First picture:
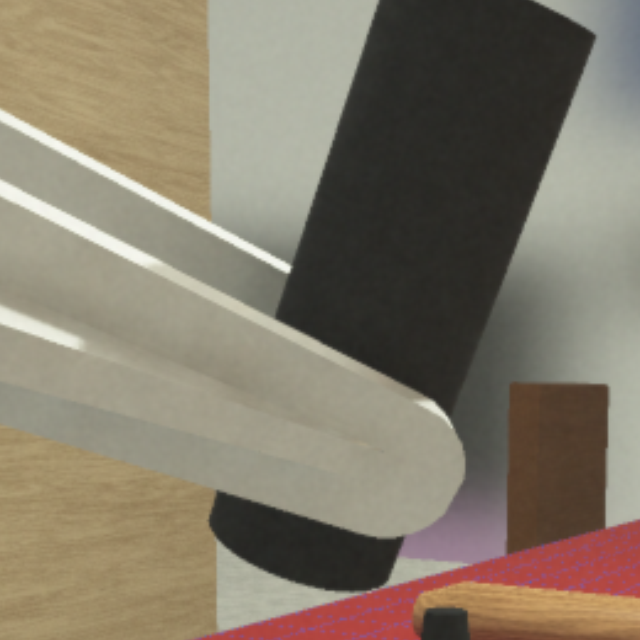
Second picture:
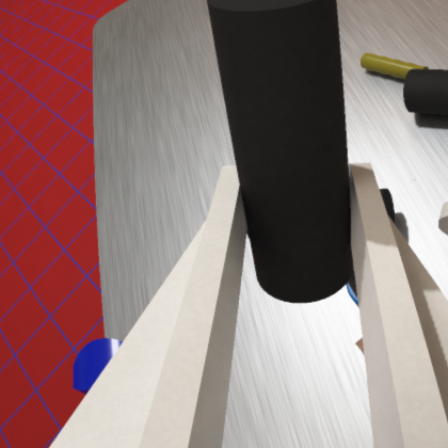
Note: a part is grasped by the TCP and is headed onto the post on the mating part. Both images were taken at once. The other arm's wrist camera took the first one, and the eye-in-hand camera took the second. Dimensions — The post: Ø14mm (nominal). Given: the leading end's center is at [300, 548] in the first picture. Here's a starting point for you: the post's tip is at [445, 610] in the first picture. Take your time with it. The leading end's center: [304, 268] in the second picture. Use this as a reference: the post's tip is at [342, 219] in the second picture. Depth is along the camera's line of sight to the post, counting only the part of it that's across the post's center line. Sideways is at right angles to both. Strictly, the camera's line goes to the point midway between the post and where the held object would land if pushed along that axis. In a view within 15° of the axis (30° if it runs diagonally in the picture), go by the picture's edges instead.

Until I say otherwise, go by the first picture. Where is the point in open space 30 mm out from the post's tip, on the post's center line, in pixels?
[449, 301]
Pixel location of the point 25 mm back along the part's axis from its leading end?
[384, 313]
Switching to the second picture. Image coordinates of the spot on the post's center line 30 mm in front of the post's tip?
[287, 128]
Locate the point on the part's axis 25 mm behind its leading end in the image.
[292, 161]
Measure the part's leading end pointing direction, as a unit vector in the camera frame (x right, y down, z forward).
[0.14, 0.88, 0.46]
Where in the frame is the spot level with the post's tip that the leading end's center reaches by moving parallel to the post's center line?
[314, 281]
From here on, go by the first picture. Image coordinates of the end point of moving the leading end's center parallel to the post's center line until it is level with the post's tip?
[300, 603]
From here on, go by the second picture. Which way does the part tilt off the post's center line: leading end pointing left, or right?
Left
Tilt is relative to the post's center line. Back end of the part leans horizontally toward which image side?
Right
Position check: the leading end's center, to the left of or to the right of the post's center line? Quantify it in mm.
Left, 11.9 mm
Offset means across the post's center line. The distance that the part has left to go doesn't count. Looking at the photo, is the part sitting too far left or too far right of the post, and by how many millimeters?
Too far left, 11.9 mm
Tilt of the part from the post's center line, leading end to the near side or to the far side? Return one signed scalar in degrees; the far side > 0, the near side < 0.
-7.6
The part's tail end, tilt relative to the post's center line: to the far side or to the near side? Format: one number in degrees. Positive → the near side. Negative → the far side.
-7.6
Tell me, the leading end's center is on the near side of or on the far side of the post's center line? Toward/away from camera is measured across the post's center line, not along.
Near side
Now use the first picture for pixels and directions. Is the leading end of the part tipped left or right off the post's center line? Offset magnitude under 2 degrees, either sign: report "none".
Left
